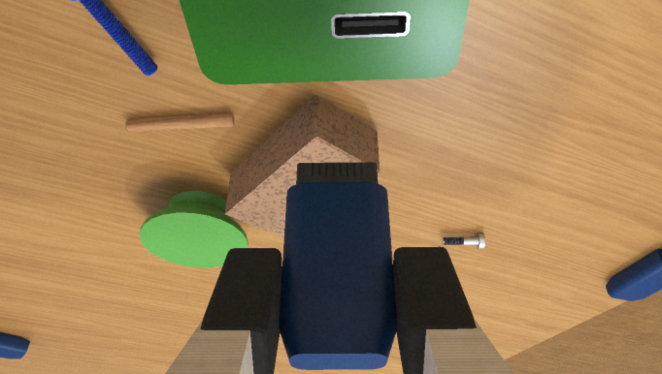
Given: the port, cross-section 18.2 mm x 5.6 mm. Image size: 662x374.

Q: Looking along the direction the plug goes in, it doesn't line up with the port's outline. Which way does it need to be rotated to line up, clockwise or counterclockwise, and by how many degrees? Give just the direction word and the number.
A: counterclockwise 2
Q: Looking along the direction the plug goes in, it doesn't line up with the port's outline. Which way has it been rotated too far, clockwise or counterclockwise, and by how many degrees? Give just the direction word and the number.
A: clockwise 2
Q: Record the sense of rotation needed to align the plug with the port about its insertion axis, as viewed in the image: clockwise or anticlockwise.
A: anticlockwise
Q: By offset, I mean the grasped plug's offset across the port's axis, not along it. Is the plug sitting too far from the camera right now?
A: Yes
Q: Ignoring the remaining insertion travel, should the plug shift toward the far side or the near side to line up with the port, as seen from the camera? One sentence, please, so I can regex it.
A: It should shift toward the near side.
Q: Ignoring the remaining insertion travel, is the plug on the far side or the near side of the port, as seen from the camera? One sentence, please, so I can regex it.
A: It is on the far side.
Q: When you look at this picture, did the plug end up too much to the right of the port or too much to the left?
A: left
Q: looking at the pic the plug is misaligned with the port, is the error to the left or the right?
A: to the left
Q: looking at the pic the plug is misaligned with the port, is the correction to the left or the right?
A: to the right
